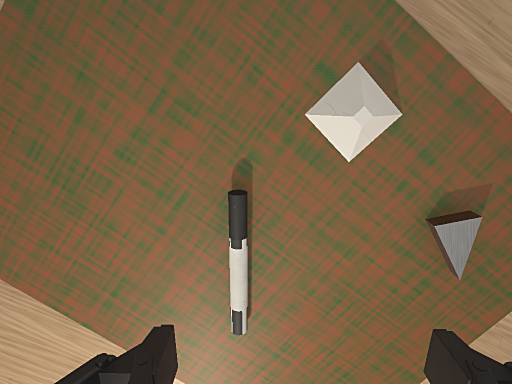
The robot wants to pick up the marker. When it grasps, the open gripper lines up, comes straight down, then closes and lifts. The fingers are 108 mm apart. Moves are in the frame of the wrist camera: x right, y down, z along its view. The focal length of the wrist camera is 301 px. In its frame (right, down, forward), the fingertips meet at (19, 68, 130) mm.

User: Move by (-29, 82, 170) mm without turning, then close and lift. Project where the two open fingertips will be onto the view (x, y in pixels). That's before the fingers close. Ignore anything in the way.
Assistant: (192, 341) and (300, 342)

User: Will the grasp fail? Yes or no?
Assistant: Yes

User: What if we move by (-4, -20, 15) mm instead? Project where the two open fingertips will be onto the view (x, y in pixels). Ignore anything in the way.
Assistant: (177, 289) and (401, 292)

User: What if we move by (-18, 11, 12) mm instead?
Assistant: (145, 355) and (374, 359)

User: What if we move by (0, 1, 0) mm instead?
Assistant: (176, 348) and (427, 352)
